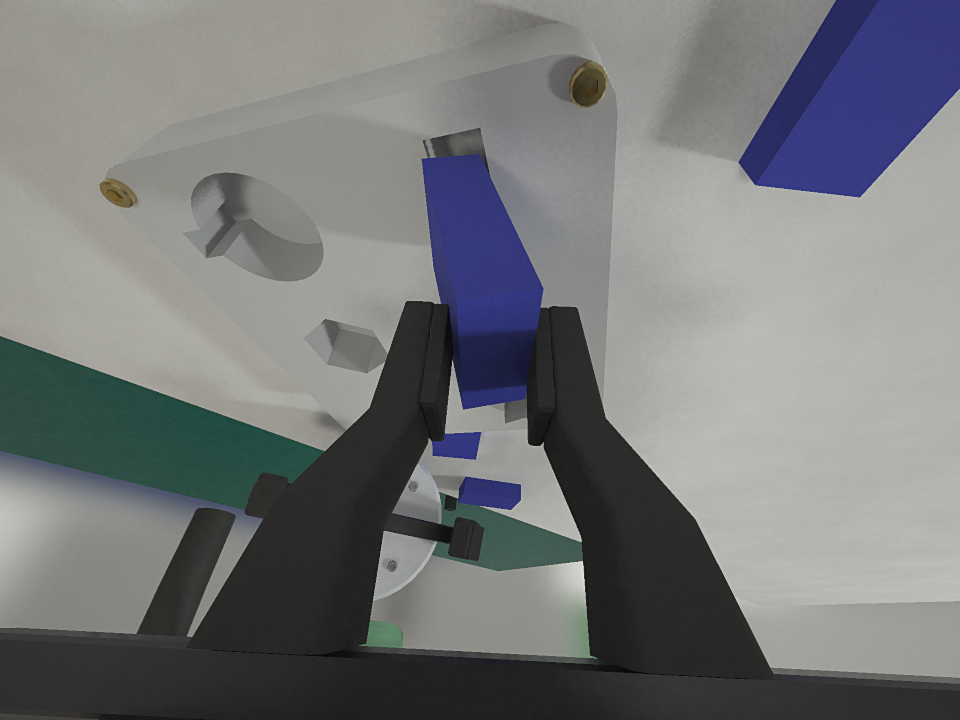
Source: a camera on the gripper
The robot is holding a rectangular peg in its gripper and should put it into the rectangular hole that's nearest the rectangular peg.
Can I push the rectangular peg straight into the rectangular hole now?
Not yet. Swing the rectangular peg's rear end 14° left and 5° away from the camera, pivoting on its leading end. Turn it 13° counterclockwise, as seen from its rear end. Shift the rectangular peg 2.1 mm right and 2.9 mm toward the camera. Then push it straight in.
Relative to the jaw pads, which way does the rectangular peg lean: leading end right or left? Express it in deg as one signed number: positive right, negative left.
-14
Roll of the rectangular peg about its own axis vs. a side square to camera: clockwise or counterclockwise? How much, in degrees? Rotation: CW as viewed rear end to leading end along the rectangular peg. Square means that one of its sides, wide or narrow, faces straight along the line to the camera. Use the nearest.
Clockwise, 13°
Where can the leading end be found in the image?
(453, 216)
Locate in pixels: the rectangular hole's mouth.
(467, 196)
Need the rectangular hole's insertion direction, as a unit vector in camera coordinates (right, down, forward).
[0.06, -0.79, 0.61]
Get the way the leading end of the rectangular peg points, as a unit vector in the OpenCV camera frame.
[-0.20, -0.76, 0.62]
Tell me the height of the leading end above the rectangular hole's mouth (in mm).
4.7 mm
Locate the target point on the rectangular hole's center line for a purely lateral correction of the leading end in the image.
(465, 207)
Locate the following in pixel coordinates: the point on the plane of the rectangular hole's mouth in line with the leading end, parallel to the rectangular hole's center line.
(456, 205)
